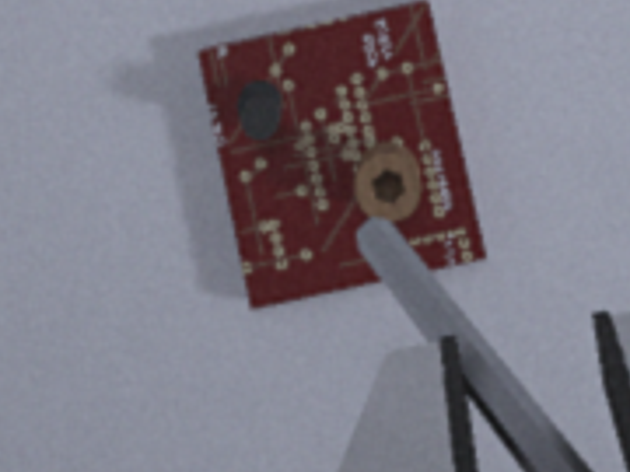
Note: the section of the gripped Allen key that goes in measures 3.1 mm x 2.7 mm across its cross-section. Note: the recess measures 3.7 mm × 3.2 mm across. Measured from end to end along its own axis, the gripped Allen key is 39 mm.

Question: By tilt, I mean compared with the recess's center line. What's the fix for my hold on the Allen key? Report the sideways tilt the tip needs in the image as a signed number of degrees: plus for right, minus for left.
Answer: 22°
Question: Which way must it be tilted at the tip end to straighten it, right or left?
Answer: right
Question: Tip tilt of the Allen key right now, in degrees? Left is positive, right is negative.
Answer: +22°
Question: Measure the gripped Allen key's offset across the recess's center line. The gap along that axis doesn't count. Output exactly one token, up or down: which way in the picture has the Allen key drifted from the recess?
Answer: up
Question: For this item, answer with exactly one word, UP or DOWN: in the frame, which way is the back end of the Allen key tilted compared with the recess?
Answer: DOWN
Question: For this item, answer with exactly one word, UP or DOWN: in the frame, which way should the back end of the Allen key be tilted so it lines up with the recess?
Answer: UP
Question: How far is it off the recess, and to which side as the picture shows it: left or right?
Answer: 2 mm to the left
